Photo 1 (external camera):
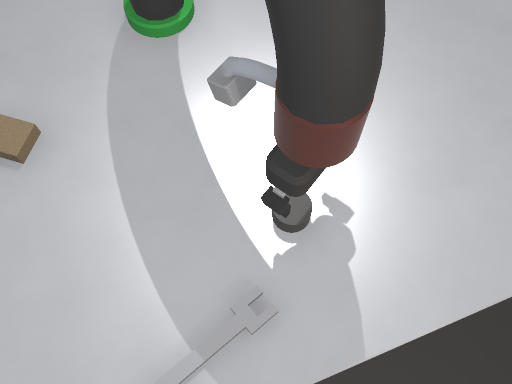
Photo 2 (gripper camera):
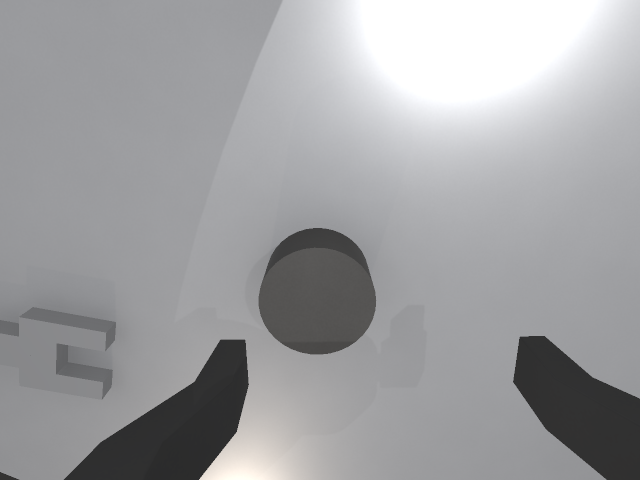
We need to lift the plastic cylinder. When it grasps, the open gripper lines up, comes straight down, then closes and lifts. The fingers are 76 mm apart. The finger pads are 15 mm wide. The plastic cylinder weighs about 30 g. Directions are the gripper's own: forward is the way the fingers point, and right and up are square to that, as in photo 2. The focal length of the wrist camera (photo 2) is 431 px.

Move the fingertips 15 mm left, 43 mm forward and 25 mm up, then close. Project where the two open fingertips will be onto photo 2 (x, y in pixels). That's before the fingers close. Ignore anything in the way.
[220, 235] and [431, 232]

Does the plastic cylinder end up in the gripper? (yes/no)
no

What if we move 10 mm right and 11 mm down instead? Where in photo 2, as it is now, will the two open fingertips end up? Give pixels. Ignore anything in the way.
[284, 395] and [546, 392]

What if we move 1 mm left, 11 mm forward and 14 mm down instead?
[251, 381] and [492, 378]

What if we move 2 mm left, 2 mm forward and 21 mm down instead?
[245, 419] and [497, 416]
